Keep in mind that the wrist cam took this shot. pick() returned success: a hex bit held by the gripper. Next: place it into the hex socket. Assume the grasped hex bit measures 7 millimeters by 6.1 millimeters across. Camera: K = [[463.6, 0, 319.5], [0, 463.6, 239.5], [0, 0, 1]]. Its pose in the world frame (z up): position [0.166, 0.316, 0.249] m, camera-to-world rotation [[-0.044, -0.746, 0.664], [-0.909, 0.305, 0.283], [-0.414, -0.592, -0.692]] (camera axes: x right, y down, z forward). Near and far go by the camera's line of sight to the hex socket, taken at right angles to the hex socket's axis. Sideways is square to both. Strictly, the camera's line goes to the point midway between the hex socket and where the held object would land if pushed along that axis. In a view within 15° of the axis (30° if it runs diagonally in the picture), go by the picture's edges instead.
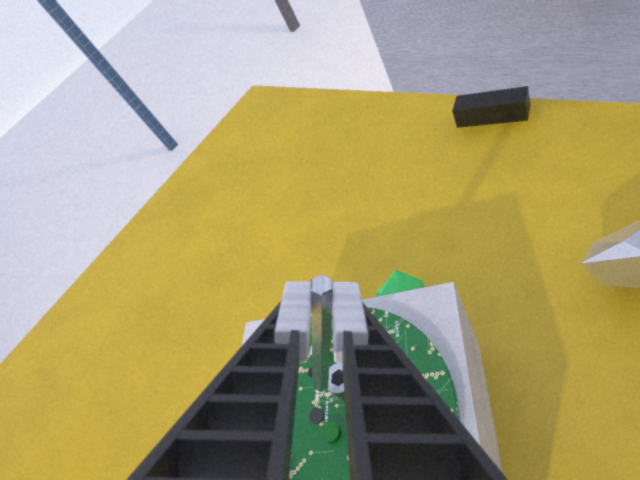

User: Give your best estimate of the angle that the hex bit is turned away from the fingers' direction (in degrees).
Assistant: 54

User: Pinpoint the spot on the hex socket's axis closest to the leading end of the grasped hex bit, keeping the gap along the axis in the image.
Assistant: x=332, y=371

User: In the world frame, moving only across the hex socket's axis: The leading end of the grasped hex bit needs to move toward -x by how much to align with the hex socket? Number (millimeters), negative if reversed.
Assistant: -3.8

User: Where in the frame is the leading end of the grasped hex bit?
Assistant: x=320, y=383

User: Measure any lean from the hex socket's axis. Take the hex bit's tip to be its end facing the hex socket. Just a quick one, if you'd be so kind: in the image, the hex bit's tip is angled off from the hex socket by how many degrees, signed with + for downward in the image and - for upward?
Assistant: +16°

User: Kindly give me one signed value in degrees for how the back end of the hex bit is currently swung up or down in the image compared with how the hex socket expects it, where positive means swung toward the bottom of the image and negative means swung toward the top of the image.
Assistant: -16°

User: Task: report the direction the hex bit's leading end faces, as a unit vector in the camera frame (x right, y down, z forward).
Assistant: [0.00, 0.62, 0.78]

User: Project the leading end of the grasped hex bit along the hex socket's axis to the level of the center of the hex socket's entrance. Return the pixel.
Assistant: x=326, y=389

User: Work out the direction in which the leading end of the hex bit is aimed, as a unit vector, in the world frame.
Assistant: [0.06, 0.41, -0.91]

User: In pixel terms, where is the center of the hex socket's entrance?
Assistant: x=338, y=377

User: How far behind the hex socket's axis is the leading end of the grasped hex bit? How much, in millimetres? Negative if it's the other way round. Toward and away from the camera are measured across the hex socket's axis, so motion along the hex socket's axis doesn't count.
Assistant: +0.5

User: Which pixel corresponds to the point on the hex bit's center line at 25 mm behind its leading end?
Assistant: x=321, y=357

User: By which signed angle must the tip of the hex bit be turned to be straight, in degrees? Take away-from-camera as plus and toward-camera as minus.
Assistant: -19°

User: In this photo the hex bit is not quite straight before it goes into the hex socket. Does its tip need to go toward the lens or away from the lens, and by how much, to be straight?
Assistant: Toward the lens, 19°

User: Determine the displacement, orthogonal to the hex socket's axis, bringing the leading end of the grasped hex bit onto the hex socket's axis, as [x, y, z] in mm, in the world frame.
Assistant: [3.8, -5.5, 0.0]

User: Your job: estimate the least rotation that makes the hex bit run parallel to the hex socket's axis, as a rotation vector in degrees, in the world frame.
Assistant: [-25, 4, 0]
